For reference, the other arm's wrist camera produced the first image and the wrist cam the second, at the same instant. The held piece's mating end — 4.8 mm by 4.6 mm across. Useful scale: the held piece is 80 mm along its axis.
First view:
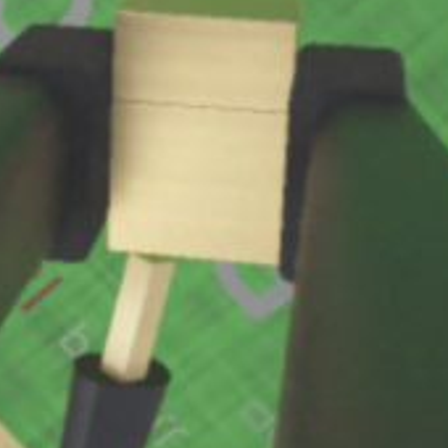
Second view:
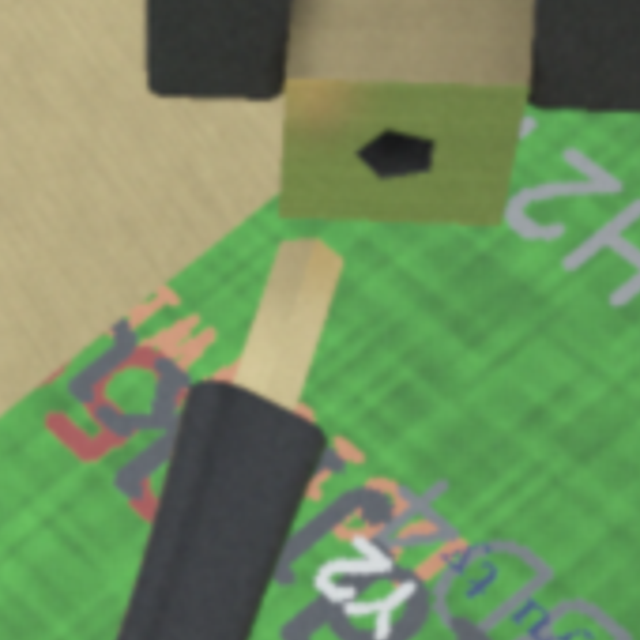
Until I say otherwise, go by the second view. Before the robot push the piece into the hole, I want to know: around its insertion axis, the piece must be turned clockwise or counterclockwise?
Counterclockwise
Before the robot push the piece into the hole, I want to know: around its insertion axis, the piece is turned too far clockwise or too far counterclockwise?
Too far clockwise
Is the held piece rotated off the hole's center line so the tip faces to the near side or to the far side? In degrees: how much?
Near side, 1 deg
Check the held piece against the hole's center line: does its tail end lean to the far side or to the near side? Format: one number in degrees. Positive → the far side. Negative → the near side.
1
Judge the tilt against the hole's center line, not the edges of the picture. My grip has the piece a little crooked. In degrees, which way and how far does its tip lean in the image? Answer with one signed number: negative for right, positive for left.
-12°
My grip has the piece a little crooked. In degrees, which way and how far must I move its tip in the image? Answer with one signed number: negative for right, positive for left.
12°
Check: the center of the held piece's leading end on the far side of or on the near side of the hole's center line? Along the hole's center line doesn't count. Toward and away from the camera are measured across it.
Far side
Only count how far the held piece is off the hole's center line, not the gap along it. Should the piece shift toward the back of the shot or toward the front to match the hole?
Toward the front
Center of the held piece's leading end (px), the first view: (152, 253)
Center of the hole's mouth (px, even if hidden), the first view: (203, 222)
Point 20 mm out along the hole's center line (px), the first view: (195, 399)
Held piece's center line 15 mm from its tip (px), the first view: (121, 375)
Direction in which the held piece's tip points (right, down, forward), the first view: [0.22, -0.92, -0.32]
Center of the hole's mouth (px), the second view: (397, 155)
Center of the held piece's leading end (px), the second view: (311, 255)
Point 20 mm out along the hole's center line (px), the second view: (379, 392)
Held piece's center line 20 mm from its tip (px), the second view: (233, 486)
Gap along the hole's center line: 6 mm
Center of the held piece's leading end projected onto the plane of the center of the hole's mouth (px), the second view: (317, 188)
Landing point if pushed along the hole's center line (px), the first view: (154, 200)
